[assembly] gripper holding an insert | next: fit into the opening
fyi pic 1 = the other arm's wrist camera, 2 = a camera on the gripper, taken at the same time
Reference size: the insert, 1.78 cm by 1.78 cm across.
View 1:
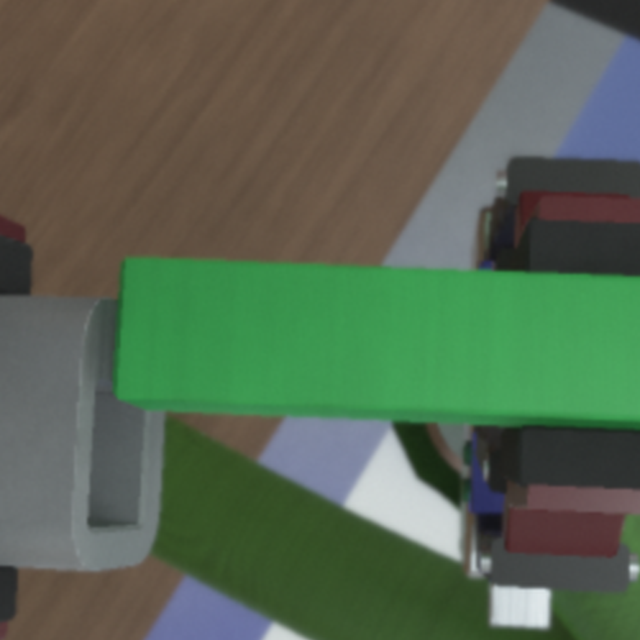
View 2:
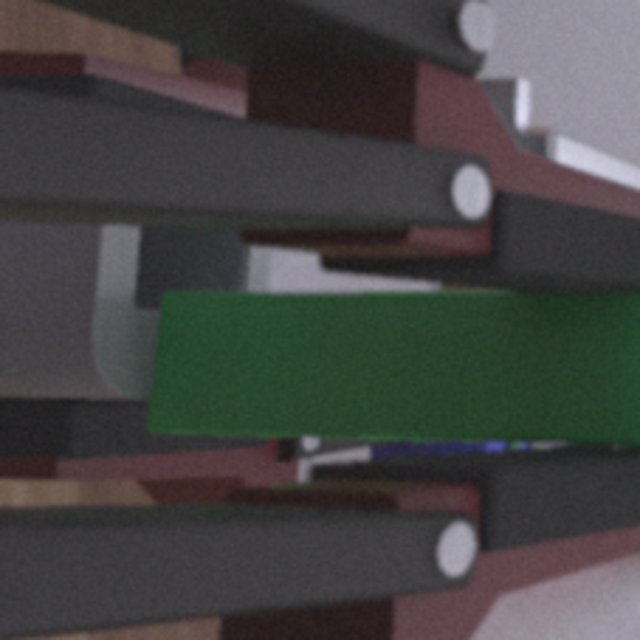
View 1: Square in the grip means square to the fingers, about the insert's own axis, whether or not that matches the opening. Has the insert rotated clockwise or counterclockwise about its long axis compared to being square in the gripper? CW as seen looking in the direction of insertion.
clockwise
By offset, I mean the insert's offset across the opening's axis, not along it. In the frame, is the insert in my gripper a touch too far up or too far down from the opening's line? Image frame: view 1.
up
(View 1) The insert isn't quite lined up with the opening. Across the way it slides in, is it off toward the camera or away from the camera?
toward
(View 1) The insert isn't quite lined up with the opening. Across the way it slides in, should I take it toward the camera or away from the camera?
away
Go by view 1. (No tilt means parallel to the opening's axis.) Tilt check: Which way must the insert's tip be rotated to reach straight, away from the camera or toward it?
The tip must be rotated 8° away from the camera.
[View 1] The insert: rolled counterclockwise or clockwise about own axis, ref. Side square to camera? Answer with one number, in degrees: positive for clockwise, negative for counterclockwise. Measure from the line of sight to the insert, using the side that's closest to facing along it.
8
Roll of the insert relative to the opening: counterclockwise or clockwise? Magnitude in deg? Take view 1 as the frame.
clockwise, 2°
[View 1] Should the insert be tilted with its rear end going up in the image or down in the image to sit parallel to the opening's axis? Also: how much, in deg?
up, 1°
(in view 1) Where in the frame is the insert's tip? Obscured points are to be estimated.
(131,336)
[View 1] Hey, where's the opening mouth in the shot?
(121,457)
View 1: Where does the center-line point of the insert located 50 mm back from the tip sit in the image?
(517,352)
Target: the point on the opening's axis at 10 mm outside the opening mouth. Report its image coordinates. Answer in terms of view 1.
(194,460)
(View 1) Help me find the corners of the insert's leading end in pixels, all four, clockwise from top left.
(120,262), (149,286), (141,404), (111,392)
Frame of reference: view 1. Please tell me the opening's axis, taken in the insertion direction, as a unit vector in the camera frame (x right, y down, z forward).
[-0.98, -0.03, 0.18]
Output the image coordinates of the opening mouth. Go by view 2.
(197,244)
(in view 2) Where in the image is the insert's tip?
(210,366)
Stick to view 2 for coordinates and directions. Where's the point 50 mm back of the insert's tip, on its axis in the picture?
(546,370)
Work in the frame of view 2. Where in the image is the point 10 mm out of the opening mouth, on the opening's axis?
(270,245)
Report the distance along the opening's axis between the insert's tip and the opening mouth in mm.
1.4 mm
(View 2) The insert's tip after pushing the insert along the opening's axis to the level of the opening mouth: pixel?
(200,366)
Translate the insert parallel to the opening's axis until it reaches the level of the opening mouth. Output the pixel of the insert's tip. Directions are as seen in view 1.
(121,336)
